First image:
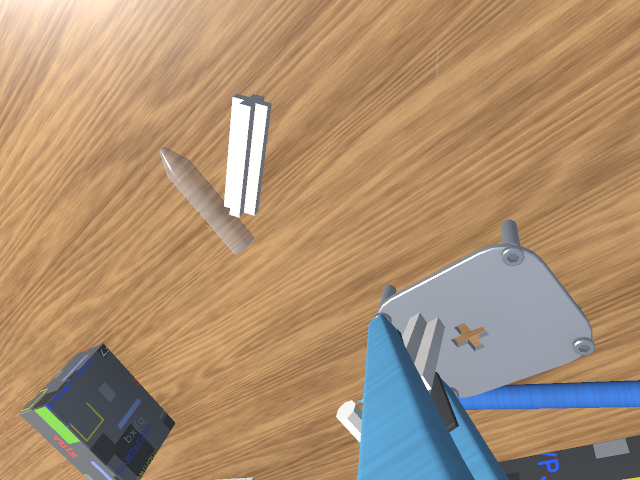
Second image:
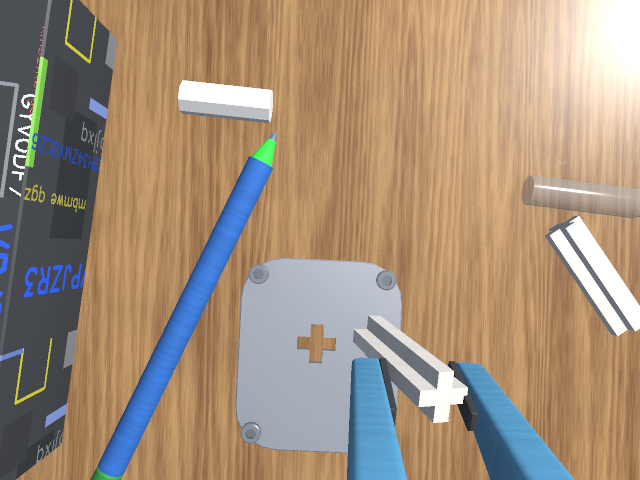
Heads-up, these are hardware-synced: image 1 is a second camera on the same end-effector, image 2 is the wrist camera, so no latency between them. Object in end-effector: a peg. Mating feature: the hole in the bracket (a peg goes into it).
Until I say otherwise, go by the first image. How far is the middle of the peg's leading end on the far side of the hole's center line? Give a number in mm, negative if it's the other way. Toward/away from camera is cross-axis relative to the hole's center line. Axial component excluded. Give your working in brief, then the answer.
Tip at (425, 330), hole at (469, 337)
Gap along the axis ≈ 10.2 mm
Pushed straight in, it lands at (427, 310)
Its miss has a component of 22.2 px nearer to the camera
Scale that way ≈ 2.28 px/mm
Offset = 22.2 / 2.28 = 9.7 mm
Final answer: -9.7

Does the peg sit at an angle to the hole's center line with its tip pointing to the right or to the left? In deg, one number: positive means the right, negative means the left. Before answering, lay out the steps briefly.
Tip at (425, 330)
20 mm back along its center line: (417, 356)
If it were straight, that would be at (420, 376)
The difference has a component of 3.4 px to the left
At about 3.61 px/mm, that's 3.4 / 3.61 = 0.9 mm
Its back end leans asin(0.9 / 20) = 3° that way, so its tip points to the right
Final answer: 3

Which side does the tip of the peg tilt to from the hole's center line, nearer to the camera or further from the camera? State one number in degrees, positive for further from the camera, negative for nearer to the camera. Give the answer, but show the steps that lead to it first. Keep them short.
Tip at (425, 330)
20 mm back along its center line: (417, 356)
If it were straight, that would be at (420, 376)
The difference has a component of 16.9 px nearer to the camera
At about 2.56 px/mm, that's 16.9 / 2.56 = 6.6 mm
Its back end leans asin(6.6 / 20) = 19° that way, so its tip points further from the camera
Final answer: 19
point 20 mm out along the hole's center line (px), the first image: (469, 381)
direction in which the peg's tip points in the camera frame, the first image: [0.32, -0.19, 0.93]
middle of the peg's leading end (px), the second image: (372, 334)
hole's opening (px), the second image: (316, 343)
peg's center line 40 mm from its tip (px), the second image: (441, 395)
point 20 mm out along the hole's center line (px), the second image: (316, 357)
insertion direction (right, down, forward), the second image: [0.00, 0.01, 1.00]
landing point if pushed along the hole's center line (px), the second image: (368, 329)
